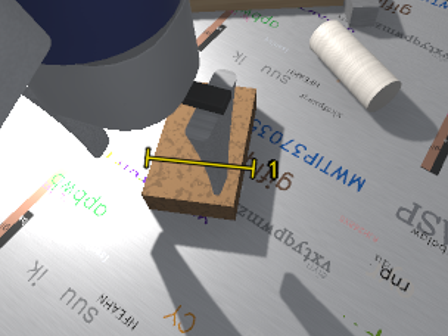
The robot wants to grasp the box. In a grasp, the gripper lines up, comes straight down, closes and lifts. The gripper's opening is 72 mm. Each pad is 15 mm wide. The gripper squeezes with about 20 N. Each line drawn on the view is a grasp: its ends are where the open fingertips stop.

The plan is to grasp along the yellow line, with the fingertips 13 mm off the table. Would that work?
Yes.
